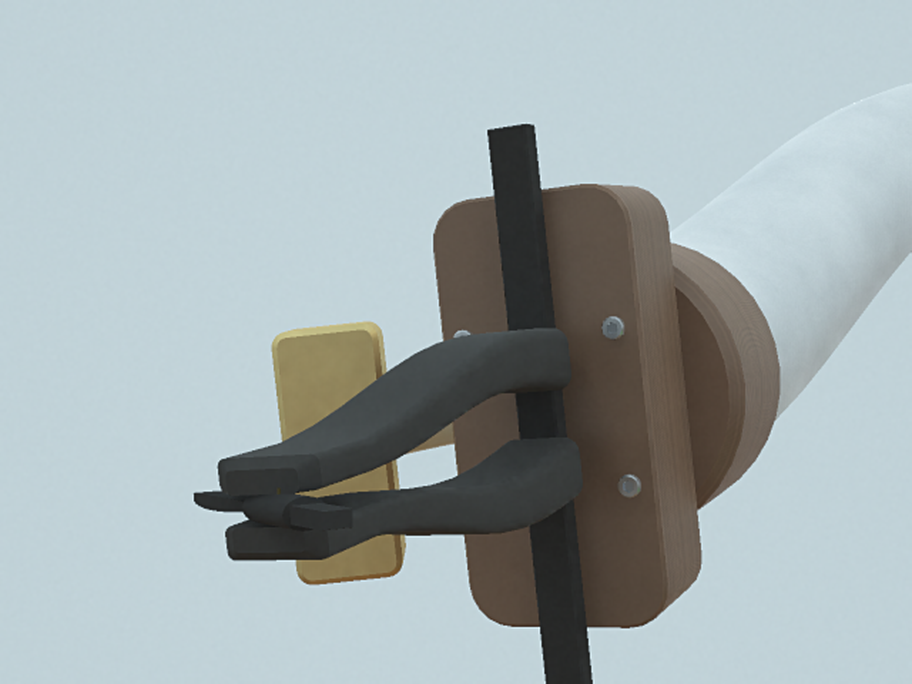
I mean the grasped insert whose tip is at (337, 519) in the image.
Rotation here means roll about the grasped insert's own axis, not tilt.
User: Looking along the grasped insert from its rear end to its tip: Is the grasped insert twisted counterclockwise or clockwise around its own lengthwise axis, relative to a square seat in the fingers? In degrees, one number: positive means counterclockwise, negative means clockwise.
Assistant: 5.5
